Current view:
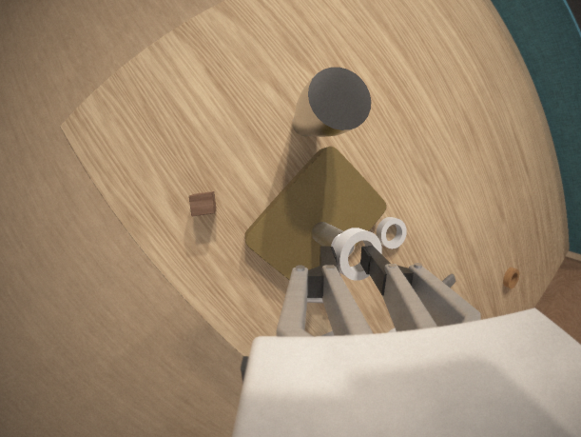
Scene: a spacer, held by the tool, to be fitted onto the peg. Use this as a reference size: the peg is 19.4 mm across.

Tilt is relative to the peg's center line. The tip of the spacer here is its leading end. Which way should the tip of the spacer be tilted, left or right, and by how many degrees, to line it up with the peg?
Right, 9 degrees
